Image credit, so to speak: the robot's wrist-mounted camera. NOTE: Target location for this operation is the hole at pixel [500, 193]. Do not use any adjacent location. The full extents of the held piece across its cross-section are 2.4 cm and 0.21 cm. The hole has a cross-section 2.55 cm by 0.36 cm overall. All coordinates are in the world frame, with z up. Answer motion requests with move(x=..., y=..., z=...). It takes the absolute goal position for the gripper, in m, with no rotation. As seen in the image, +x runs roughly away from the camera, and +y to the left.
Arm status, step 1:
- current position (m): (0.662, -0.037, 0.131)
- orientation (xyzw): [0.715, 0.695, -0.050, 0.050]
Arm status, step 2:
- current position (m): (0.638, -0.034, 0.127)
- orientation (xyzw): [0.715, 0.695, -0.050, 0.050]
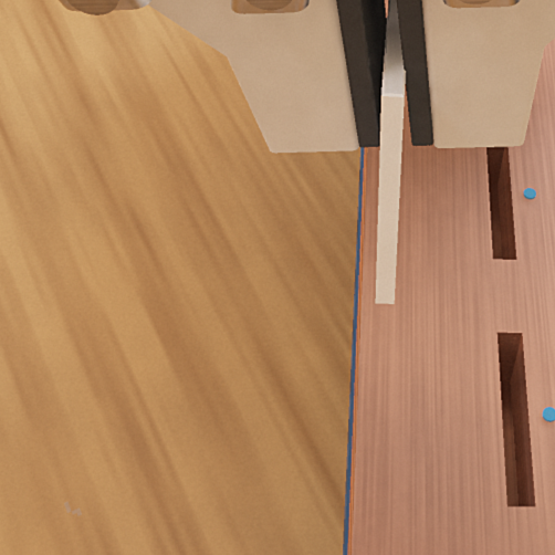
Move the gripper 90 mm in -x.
move(x=0.548, y=-0.034, z=0.127)
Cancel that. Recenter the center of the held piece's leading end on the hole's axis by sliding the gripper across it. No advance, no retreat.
move(x=0.665, y=-0.052, z=0.127)
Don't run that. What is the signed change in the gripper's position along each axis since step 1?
(-0.024, 0.003, -0.004)
